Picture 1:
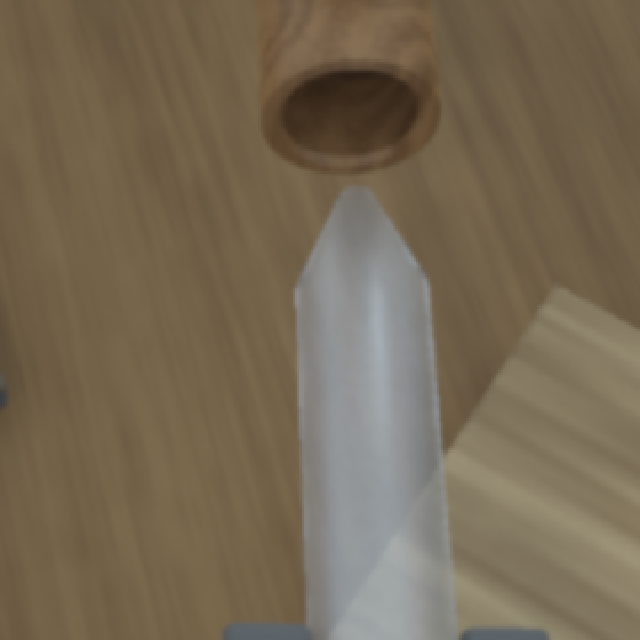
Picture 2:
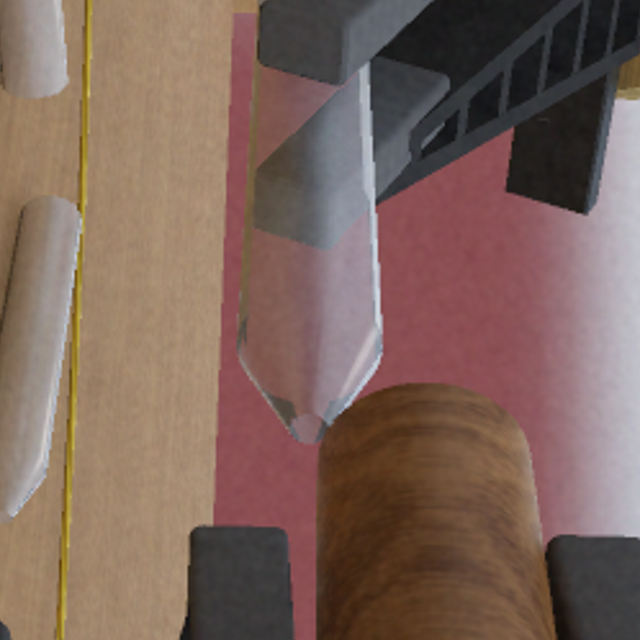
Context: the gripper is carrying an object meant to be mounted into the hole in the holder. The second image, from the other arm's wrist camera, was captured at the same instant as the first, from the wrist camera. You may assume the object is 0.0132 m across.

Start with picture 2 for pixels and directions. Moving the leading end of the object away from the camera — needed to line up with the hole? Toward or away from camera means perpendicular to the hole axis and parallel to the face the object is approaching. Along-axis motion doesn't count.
yes

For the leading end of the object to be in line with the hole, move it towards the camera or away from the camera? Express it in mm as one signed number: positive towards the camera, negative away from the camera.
-2.5

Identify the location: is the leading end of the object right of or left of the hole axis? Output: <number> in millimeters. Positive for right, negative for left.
-9.5

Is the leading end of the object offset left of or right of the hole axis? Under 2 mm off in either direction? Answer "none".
left

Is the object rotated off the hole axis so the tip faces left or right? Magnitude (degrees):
0°

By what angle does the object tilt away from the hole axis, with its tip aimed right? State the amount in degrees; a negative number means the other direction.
0

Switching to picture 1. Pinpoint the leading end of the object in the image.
[356, 195]

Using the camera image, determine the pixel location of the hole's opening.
[350, 119]

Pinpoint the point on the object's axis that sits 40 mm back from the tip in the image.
[376, 547]

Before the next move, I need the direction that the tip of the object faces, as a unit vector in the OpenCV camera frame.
[0.02, -0.86, 0.51]

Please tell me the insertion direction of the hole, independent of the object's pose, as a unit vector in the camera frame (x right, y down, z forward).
[0.02, -0.86, 0.51]

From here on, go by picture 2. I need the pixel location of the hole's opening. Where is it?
[423, 466]

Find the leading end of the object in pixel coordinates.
[308, 428]

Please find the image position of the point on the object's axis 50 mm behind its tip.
[310, 135]

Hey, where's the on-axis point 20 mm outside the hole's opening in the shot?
[414, 327]

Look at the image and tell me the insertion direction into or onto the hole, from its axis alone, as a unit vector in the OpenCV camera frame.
[-0.10, 0.55, -0.83]

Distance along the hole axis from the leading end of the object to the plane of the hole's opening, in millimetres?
2.0 mm

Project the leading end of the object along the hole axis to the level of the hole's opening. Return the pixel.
[308, 444]

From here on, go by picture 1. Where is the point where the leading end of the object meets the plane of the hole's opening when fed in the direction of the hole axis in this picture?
[355, 179]

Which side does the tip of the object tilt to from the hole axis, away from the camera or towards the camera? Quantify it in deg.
0°
